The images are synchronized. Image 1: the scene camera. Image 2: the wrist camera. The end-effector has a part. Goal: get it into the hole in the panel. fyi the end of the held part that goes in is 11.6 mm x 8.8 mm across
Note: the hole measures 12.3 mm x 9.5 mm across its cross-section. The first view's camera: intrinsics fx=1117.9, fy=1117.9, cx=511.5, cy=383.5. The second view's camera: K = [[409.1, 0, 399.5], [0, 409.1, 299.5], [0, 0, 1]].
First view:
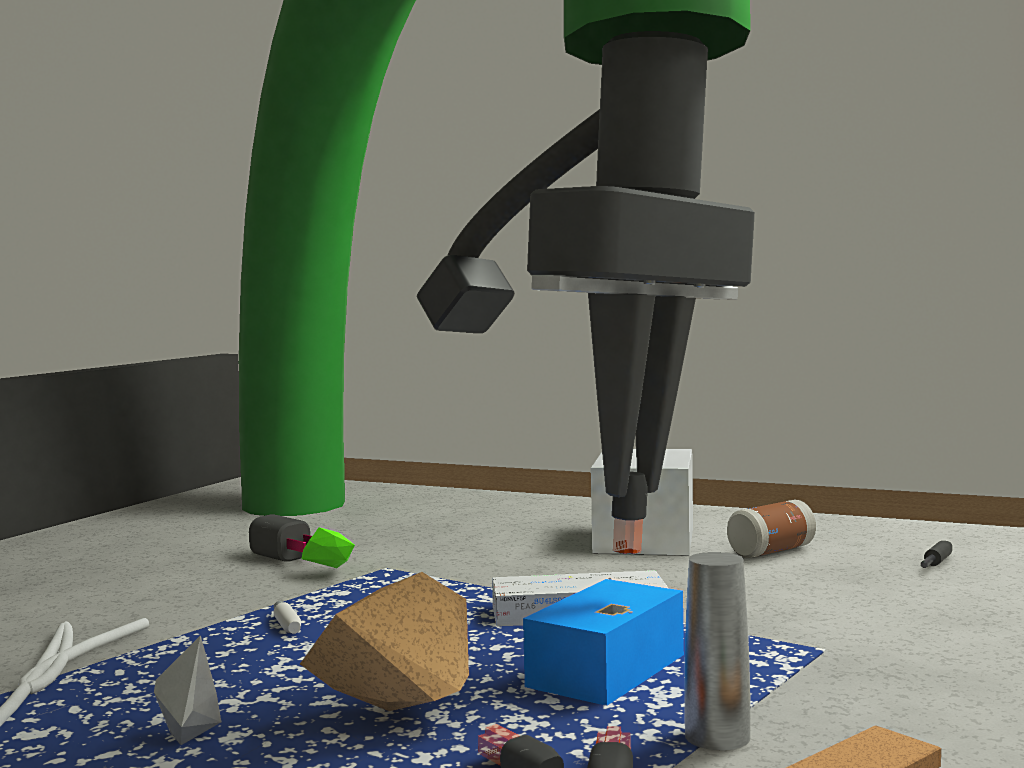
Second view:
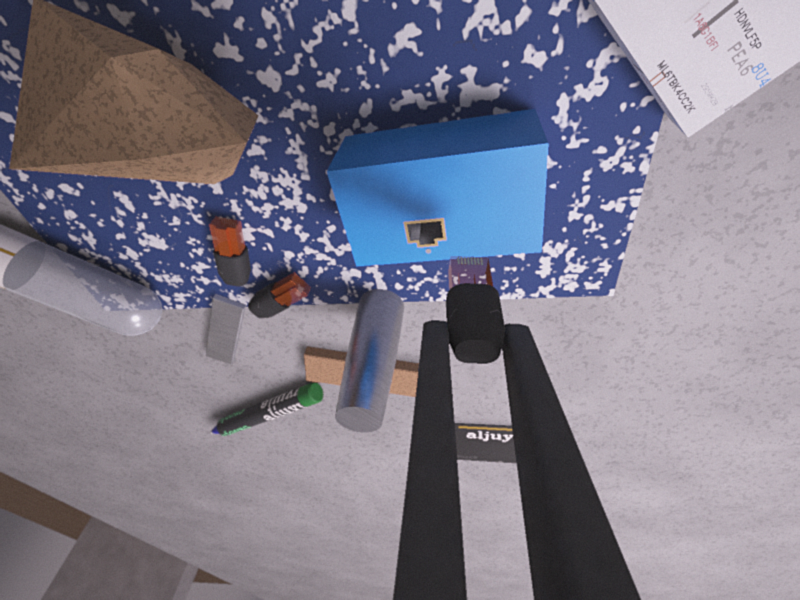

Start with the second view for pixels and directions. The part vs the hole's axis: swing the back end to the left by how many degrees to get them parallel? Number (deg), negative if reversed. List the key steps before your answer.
Leading end at (468, 264)
30 mm back along its center line: (476, 339)
If it were straight, that would be at (469, 336)
The difference has a component of 7.4 px to the right
At about 3.91 px/mm, that's 7.4 / 3.91 = 1.9 mm
Its back end leans asin(1.9 / 30) = 4° that way, so its leading end points to the left
=> 4
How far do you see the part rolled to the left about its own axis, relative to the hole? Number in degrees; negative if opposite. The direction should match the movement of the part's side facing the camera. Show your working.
Across its leading end, its midline runs from (449, 263) to (486, 265)
Matched to the hole, that would run from (449, 266) to (486, 262)
So it's rolled about 11° to the right
=> -11
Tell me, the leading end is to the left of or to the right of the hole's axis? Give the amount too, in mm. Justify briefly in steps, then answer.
Leading end at (468, 264), hole at (425, 231)
Gap along the axis ≈ 22.1 mm
Pushed straight in, it lands at (467, 225)
Its miss has a component of 41.7 px to the right
Scale that way ≈ 2.83 px/mm
Offset = 41.7 / 2.83 = 14.7 mm
=> right, 14.7 mm
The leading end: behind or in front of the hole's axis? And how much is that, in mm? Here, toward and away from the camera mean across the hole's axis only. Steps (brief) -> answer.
The second view: leading end at (468, 264), hole at (425, 231)
The first view: leading end at (627, 551), hole at (612, 609)
Let g be the gap along the axis, d the offset away from the second view's camera, and s the offset to the right in the second view
s ≈ 14.7 mm
In the second view it looks 8.7 mm out along the axis: 0.56 g + 0.83 d - 0.07 s = 8.7
In the first view it looks 25.1 mm out along the axis: 0.96 g - 0.18 d + 0.23 s = 25.1
Solving: g = 22.0 mm, d = -3.1 mm
=> in front, 3.1 mm
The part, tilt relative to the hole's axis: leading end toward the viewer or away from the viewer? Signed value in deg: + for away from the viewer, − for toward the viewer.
-2
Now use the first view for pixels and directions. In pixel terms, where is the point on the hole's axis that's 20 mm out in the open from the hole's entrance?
(611, 563)
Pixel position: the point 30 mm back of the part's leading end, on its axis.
(630, 483)
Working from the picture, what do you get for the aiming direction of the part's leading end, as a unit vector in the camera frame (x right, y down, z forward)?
[-0.04, 1.00, 0.08]
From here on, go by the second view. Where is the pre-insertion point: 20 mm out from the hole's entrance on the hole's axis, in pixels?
(421, 265)
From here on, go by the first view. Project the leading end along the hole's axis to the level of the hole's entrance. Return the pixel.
(627, 600)
